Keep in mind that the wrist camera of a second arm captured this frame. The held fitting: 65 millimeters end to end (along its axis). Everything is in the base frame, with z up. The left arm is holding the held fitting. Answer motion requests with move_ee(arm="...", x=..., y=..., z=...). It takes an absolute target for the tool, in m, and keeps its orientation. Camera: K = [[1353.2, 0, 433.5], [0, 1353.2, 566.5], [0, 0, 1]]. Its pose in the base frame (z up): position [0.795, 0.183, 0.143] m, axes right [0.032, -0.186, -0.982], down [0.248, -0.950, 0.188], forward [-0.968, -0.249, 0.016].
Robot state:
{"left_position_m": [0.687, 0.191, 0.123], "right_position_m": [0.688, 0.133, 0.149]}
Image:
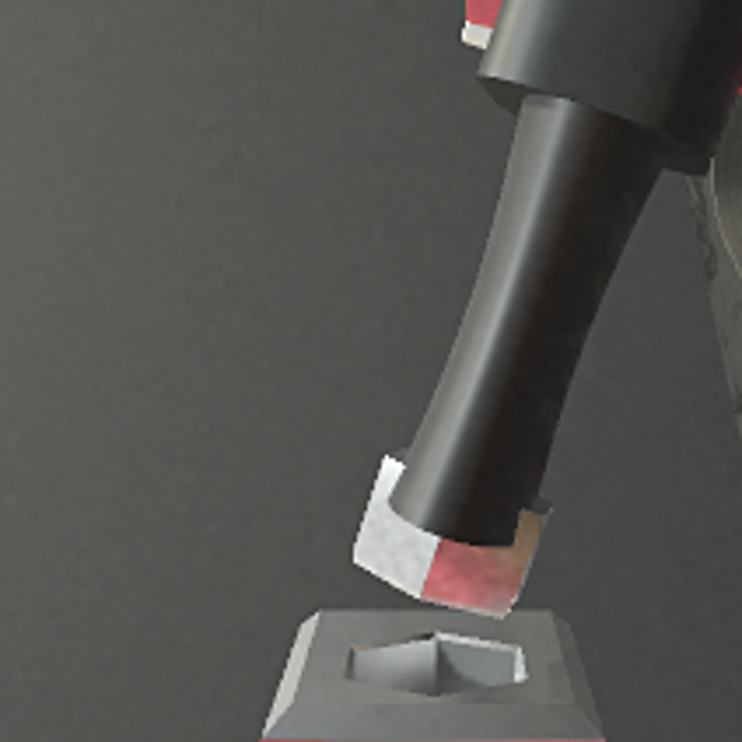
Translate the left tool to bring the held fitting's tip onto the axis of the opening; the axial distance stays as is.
move_ee(arm="left", x=0.687, y=0.191, z=0.123)
